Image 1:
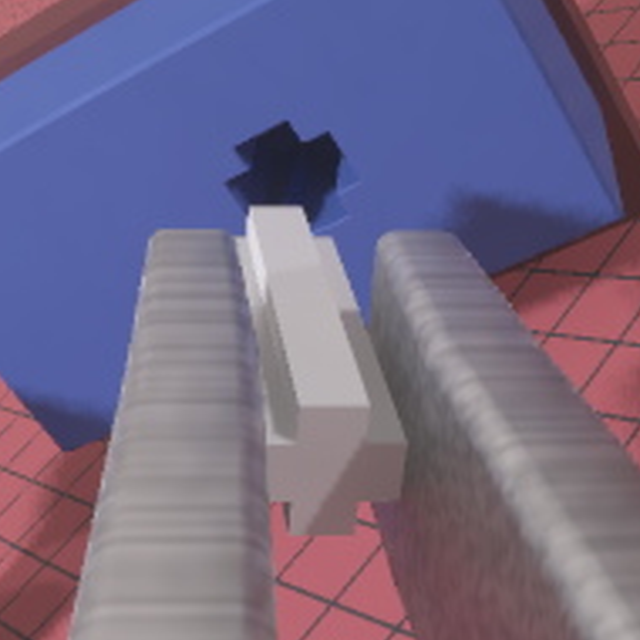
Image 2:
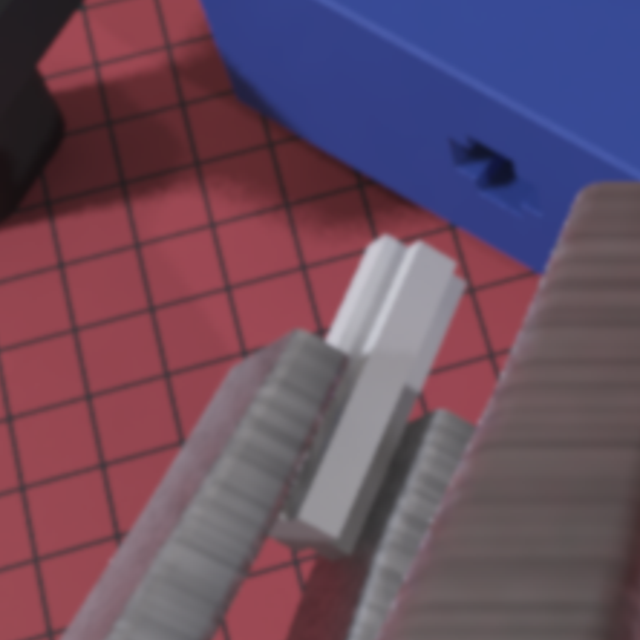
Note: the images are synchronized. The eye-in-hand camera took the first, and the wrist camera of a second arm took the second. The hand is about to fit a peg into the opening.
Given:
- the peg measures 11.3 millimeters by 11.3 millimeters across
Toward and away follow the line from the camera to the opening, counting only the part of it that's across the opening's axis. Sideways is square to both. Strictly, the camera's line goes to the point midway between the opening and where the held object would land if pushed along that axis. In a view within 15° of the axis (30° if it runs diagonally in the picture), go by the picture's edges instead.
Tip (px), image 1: (272, 261)
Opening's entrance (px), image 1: (292, 182)
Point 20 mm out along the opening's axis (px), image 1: (271, 286)
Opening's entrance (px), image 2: (495, 177)
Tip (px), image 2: (418, 264)
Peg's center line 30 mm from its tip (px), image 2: (322, 482)
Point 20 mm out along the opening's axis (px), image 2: (397, 297)
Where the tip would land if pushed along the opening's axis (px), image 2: (490, 175)
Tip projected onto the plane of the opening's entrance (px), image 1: (287, 185)
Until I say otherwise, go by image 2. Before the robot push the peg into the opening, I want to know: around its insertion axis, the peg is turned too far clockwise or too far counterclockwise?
Too far clockwise
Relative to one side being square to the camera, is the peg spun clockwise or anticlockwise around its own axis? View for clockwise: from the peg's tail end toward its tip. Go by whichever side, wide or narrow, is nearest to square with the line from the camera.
Clockwise
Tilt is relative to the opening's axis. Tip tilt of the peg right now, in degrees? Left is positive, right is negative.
+14°
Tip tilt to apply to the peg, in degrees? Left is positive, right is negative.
-14°
